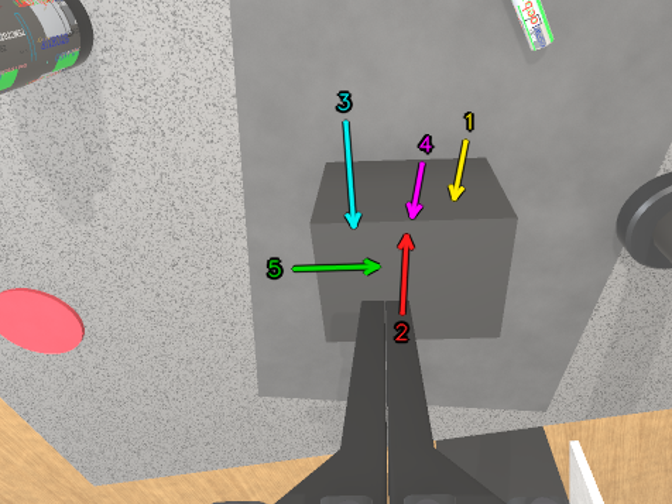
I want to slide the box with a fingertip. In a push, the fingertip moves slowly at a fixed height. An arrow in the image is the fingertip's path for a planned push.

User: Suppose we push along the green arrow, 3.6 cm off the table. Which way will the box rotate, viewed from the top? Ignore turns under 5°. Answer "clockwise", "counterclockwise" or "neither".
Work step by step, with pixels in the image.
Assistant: The push goes from (294, 268) to (377, 266).
In the image, it goes mostly right.
The center of mass is at (409, 246). Projected to the push's height, it's at (408, 239).
The push's line passes below the center of mass.
Pushing right, below the center of mass, turns it counterclockwise.
Answer: counterclockwise
